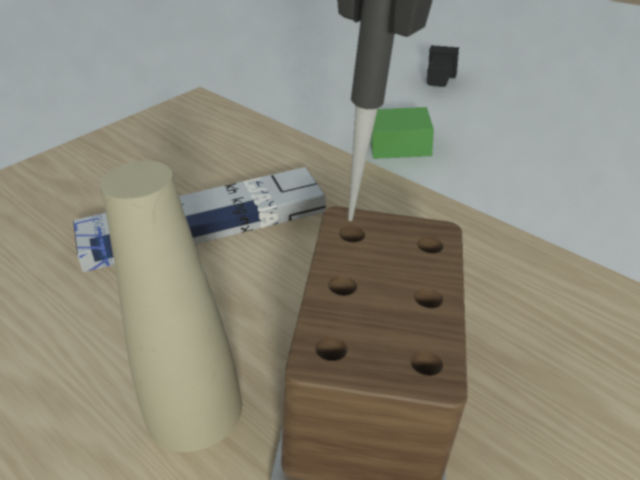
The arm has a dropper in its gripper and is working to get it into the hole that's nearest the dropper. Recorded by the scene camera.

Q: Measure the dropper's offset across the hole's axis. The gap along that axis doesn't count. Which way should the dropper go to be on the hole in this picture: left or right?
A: right

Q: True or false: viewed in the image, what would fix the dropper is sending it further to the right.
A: True

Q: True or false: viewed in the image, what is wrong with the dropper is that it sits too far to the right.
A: False
